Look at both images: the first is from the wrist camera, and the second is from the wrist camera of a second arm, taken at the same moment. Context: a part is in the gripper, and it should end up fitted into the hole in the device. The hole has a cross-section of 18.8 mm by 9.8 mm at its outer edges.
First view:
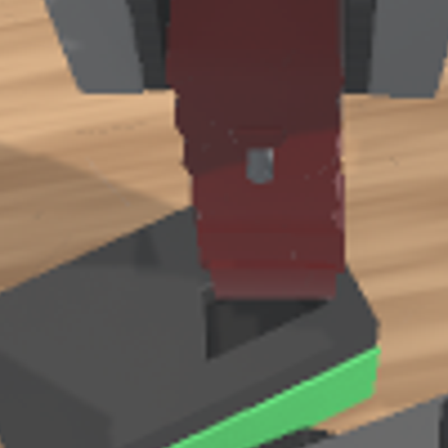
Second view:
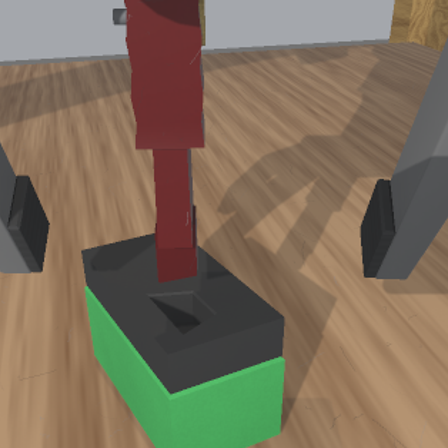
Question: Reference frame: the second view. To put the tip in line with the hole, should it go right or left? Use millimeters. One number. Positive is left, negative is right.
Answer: -0.8

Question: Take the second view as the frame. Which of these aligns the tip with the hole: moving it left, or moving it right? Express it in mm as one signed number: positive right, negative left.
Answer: 0.8

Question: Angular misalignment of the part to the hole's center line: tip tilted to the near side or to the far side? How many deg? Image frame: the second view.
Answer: Near side, 1 degree

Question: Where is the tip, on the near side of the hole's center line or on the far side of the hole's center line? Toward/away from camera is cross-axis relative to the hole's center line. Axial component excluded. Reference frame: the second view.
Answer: Near side

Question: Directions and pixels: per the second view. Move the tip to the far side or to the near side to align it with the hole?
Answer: Far side

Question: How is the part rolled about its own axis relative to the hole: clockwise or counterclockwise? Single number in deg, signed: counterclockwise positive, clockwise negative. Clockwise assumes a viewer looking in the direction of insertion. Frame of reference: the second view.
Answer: -28

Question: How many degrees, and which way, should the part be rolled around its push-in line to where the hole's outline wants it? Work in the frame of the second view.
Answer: 28° counterclockwise.

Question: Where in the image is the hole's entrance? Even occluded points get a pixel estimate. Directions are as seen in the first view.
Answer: (250, 301)

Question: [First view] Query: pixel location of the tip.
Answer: (275, 272)

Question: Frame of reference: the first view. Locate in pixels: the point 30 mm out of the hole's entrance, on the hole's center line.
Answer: (242, 215)

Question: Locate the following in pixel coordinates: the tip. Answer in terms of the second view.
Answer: (179, 265)

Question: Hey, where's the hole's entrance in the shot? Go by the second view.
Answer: (184, 307)

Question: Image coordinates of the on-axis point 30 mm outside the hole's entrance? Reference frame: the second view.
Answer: (178, 183)

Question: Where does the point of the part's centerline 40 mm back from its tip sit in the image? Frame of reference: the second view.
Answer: (168, 66)

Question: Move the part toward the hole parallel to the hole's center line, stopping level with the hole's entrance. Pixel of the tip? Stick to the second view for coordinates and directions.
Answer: (181, 316)

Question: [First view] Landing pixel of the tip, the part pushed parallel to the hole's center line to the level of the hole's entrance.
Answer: (277, 305)

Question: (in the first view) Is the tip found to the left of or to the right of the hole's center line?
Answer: Right

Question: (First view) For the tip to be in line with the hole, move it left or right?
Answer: Left
